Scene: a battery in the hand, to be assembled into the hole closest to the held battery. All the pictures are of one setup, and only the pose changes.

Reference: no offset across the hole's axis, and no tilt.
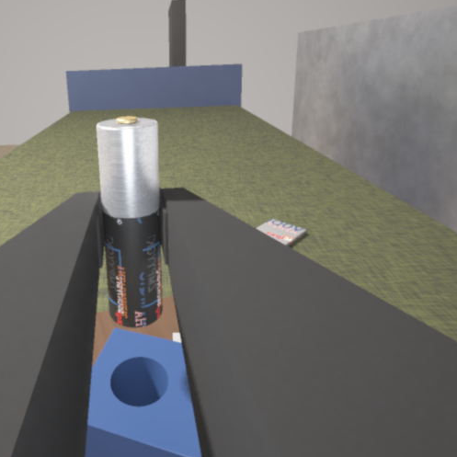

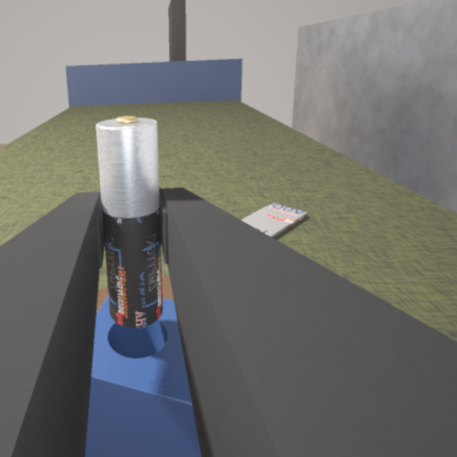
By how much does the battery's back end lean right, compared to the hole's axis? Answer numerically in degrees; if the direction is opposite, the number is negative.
0

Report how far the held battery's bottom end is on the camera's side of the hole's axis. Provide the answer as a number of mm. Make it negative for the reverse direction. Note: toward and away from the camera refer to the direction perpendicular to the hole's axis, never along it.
+1

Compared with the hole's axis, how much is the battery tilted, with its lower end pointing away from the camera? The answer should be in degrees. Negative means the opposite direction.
0

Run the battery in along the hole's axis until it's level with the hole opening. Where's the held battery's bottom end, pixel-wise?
(137, 337)

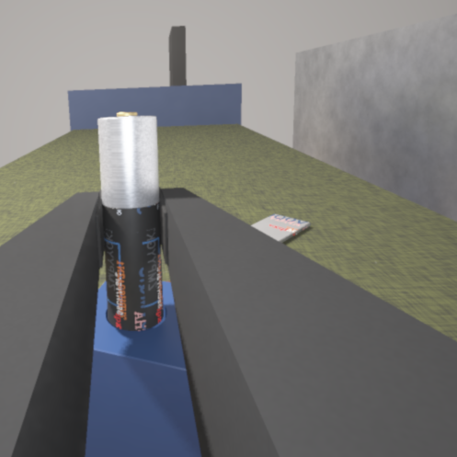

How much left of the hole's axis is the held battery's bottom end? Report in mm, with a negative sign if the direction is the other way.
0

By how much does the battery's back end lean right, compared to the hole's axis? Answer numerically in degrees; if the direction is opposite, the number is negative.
0

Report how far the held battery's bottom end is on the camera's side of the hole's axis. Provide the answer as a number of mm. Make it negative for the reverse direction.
+5

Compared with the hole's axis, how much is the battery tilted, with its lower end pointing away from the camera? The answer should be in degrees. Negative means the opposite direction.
-5

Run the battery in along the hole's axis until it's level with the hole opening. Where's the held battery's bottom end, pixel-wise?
(135, 321)

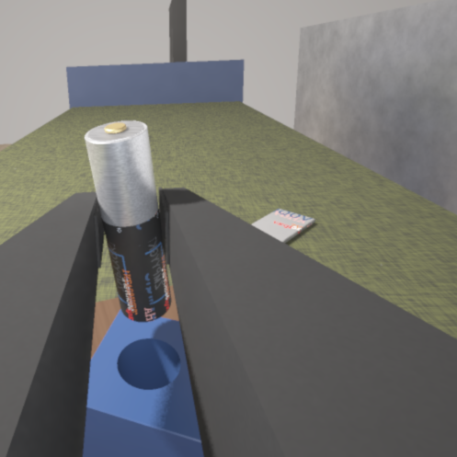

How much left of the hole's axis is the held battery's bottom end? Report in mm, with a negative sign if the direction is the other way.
0

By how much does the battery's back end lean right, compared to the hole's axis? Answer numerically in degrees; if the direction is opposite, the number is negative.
-6

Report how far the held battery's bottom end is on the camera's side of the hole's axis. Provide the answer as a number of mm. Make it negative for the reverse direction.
-12

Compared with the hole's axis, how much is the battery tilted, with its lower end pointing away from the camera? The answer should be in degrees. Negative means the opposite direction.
+8

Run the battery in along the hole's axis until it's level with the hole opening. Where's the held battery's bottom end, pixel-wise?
(147, 335)

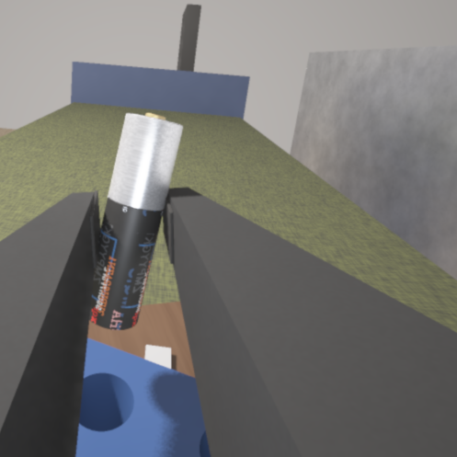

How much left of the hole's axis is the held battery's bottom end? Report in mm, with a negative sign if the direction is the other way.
-1

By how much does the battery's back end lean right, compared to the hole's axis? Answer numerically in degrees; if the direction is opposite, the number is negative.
+8

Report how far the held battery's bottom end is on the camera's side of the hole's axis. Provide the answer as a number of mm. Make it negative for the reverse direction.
-6

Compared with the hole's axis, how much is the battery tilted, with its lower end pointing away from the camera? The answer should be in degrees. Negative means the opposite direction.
-10

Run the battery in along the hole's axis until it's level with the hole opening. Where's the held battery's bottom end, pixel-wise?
(105, 383)

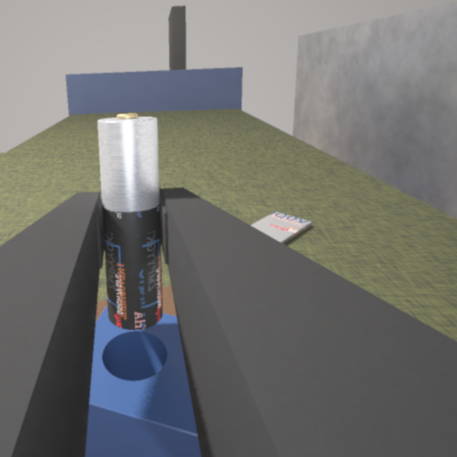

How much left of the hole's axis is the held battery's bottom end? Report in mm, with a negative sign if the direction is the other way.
-1

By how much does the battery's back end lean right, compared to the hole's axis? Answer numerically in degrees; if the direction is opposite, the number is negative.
0

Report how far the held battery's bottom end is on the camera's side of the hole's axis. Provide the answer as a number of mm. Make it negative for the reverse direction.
-6

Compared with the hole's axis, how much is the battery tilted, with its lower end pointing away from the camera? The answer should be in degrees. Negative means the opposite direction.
-4

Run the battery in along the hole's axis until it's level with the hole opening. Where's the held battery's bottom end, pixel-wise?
(136, 341)

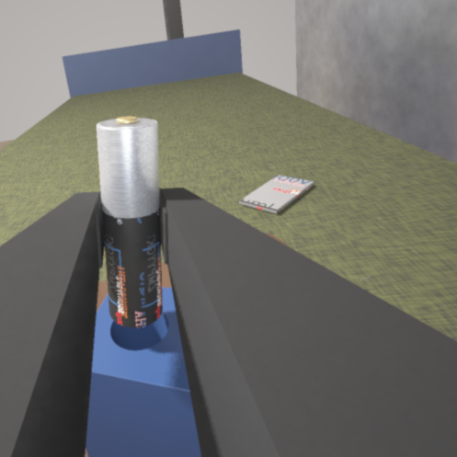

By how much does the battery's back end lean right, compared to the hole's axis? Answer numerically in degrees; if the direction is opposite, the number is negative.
+6

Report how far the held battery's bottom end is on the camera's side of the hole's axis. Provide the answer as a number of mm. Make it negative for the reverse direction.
+3

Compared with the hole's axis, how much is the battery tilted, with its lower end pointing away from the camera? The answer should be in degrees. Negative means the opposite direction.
-2

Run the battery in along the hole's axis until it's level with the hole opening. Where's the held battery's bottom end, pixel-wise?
(139, 332)

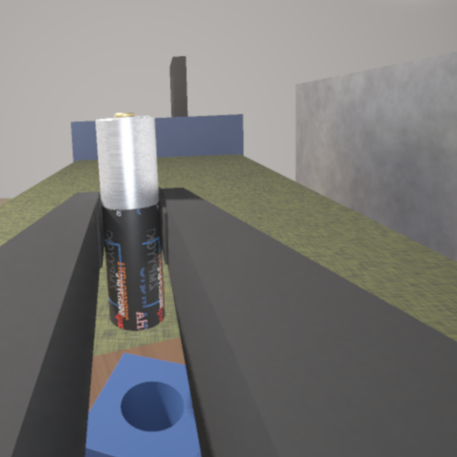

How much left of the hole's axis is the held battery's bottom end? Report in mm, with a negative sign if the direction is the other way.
+4

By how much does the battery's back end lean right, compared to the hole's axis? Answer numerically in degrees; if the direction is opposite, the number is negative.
-1

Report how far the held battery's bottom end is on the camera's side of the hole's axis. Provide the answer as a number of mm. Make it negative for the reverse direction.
-2

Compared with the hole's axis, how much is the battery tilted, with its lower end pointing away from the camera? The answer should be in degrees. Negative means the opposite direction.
0

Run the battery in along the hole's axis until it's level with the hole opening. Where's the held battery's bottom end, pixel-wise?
(141, 400)
